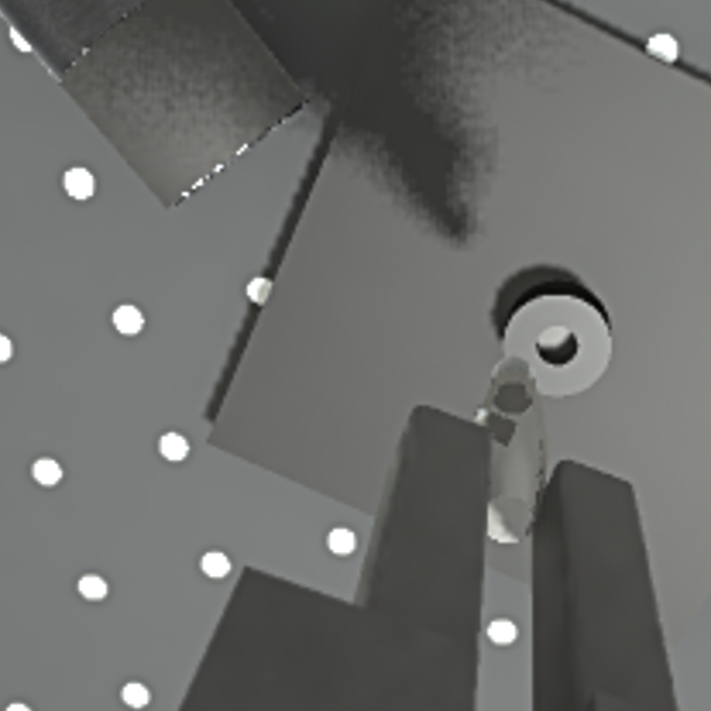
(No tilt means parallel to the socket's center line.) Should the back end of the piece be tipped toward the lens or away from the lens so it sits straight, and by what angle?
Away from the lens, 2°

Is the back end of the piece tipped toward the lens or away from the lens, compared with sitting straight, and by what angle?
Toward the lens, 2°

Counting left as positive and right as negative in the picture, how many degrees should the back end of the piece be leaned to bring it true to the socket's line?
3°

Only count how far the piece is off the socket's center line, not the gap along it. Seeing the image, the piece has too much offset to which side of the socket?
The left

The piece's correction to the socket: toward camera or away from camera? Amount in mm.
Away from camera, 6 mm.

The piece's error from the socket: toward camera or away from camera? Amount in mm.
Toward camera, 6 mm.

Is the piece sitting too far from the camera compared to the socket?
No
